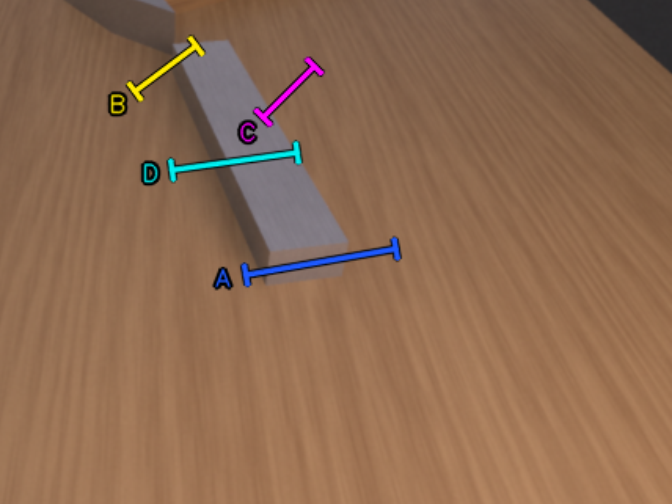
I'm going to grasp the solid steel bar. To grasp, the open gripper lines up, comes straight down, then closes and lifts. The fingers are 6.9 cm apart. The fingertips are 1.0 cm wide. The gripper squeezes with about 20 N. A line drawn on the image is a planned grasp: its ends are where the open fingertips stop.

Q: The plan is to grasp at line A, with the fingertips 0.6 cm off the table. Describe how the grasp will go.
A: It swings in the fingers, since they grip too far from its center of mass.
